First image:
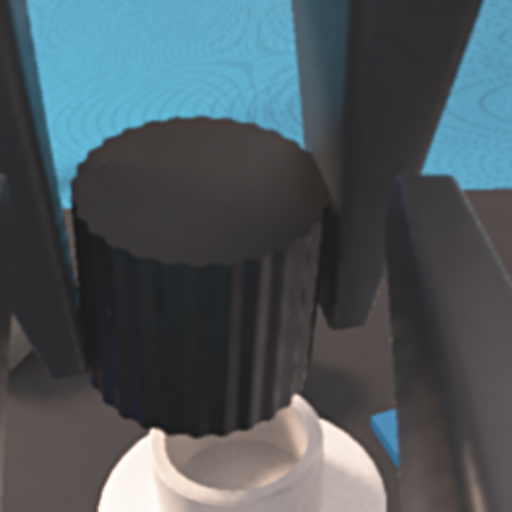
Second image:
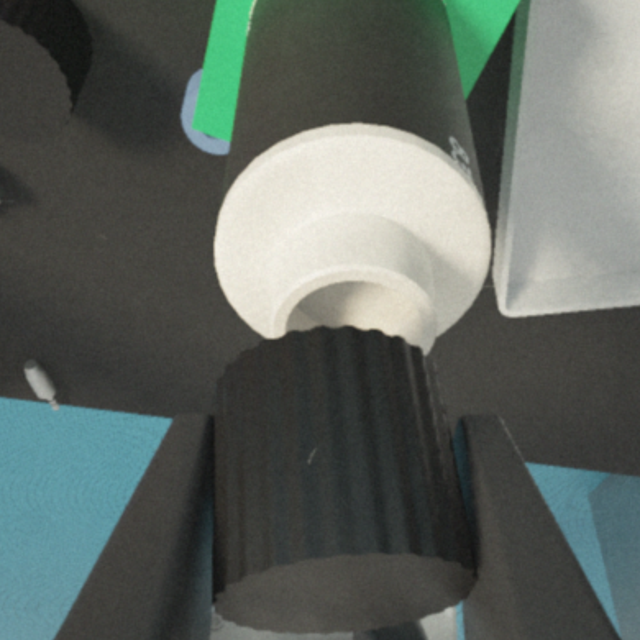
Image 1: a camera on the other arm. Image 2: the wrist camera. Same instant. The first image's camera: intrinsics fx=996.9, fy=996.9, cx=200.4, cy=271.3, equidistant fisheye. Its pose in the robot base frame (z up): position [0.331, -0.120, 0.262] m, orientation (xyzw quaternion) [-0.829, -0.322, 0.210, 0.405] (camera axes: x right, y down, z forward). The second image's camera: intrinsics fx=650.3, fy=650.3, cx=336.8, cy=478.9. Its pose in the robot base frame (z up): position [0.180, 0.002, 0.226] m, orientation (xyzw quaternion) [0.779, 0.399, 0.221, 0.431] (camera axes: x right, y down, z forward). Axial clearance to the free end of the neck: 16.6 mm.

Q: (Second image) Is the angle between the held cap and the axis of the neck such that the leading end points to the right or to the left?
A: Left
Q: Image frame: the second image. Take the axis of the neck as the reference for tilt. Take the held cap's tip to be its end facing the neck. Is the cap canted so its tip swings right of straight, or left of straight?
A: Left
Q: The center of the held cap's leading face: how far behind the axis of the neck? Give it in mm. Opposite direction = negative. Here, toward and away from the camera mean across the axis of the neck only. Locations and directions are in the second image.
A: -3
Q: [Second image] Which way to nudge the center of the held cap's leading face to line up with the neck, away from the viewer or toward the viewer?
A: Away
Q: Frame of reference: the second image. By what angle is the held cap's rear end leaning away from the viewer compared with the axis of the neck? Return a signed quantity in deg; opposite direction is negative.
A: 5
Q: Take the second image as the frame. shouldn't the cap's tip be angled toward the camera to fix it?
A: no
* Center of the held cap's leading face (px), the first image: [197, 352]
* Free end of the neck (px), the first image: [235, 436]
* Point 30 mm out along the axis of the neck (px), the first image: [222, 289]
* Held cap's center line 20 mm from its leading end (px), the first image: [199, 250]
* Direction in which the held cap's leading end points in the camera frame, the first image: [-0.01, 0.76, 0.64]
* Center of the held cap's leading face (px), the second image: [327, 400]
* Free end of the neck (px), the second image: [353, 334]
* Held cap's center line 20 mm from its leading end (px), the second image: [338, 519]
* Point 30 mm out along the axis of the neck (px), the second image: [356, 484]
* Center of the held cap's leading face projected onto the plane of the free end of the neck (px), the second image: [328, 322]
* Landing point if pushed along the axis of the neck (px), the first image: [207, 429]
